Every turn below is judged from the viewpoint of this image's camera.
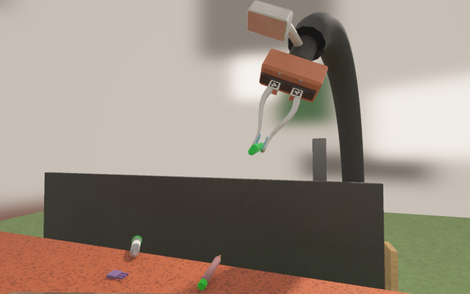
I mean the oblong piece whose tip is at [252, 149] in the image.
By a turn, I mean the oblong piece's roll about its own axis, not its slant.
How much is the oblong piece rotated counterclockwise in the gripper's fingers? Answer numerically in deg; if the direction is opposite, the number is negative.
-12.1
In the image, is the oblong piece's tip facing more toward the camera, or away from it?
toward
